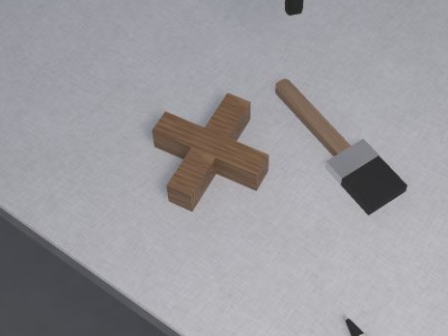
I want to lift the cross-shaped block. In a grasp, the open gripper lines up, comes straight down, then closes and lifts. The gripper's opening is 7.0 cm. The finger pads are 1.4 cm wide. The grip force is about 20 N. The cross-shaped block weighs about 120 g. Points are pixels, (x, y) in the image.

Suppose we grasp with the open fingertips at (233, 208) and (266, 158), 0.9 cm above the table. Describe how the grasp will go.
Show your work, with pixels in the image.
Way in: clear.
The fingers overlap it by 2.2 cm from their tips.
Width at the pads: 2.8 cm
Once gripped, the pads press on it head-on.
Weight: about 120 g
Center of mass: (210, 150), 5.5 cm horizontally from the middle of where it's gripped
The pads can hold that.
Answer: It's held firmly, and lifts cleanly.
